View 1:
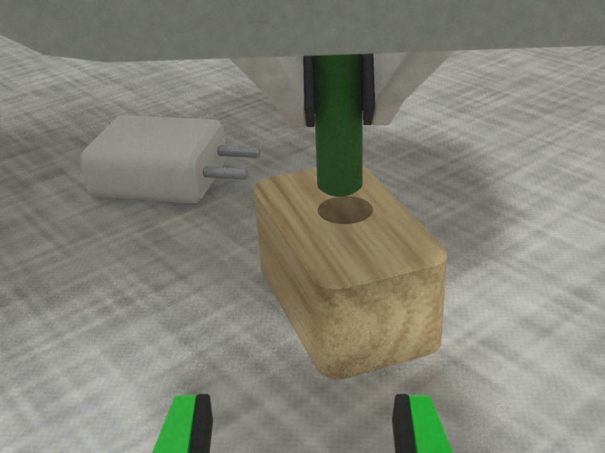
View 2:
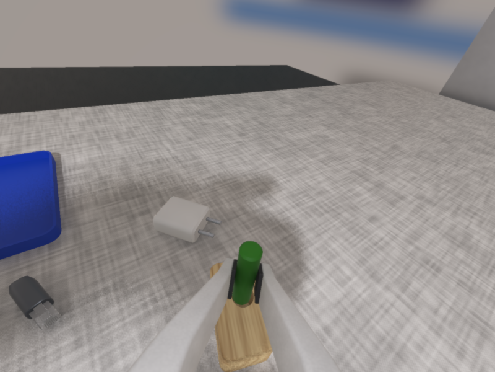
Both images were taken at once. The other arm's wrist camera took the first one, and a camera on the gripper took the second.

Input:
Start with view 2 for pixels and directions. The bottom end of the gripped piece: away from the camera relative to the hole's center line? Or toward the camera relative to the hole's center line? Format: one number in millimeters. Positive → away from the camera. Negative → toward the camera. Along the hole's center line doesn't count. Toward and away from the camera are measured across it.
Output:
-5.2
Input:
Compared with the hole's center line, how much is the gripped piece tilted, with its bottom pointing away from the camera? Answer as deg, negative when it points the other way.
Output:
0
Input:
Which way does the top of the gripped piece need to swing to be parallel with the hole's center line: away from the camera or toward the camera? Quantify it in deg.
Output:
0°
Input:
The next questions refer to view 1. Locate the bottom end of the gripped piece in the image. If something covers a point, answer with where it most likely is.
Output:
(339, 187)
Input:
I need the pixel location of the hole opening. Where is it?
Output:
(345, 209)
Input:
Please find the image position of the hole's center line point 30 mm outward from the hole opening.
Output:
(343, 117)
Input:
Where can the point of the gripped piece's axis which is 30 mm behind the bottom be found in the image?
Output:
(338, 89)
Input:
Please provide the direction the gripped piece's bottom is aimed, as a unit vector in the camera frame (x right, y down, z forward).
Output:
[0.04, 0.85, 0.52]
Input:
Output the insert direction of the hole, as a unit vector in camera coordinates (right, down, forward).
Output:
[0.04, 0.85, 0.52]
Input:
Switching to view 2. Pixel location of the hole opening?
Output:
(242, 295)
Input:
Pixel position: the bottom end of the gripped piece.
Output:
(241, 295)
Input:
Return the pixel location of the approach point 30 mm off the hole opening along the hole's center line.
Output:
(247, 275)
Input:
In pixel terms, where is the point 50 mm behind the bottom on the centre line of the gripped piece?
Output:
(250, 255)
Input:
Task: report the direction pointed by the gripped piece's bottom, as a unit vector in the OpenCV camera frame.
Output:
[-0.12, 0.77, 0.63]
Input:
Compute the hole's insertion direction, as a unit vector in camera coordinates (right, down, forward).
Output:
[-0.12, 0.77, 0.63]
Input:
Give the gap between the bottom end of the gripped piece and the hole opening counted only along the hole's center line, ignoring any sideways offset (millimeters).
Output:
10.3 mm
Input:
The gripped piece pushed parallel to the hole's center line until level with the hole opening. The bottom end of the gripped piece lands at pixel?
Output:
(239, 302)
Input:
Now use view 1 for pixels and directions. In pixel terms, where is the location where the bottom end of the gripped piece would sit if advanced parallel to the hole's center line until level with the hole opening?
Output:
(340, 218)
